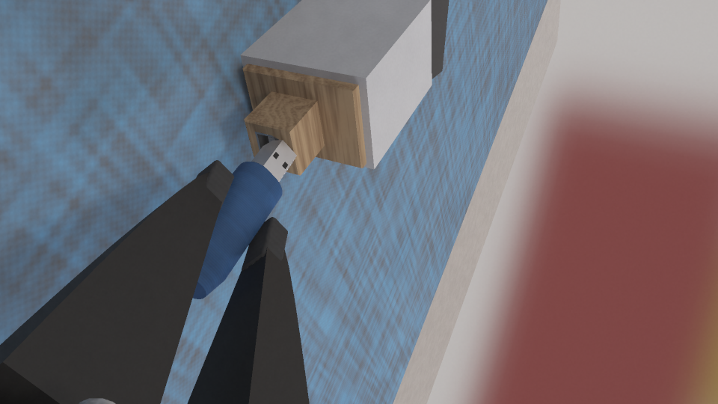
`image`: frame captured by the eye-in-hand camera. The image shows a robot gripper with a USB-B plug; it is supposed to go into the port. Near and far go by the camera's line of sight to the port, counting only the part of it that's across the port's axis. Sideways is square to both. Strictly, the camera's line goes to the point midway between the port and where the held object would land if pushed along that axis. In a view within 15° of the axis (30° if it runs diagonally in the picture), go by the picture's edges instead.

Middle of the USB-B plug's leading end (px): [281, 151]
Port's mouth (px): [271, 148]
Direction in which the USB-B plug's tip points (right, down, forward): [0.36, -0.66, 0.66]
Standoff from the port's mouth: 0.5 mm
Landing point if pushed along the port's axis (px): [282, 150]
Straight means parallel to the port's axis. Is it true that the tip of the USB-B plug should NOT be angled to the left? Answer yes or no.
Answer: yes
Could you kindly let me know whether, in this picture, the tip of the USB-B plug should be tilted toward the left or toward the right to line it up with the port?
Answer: The tip should be tilted toward the right.
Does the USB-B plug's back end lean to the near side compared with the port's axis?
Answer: Yes
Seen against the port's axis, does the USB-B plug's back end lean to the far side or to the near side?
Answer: Near side
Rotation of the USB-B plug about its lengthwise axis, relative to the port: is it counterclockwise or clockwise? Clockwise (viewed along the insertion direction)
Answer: Counterclockwise
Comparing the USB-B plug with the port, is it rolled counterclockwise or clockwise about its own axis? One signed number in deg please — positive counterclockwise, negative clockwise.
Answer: 37
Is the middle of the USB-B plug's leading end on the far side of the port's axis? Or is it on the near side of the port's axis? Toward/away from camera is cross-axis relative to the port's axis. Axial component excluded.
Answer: Near side
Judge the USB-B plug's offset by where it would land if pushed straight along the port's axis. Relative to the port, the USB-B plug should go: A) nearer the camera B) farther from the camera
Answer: B
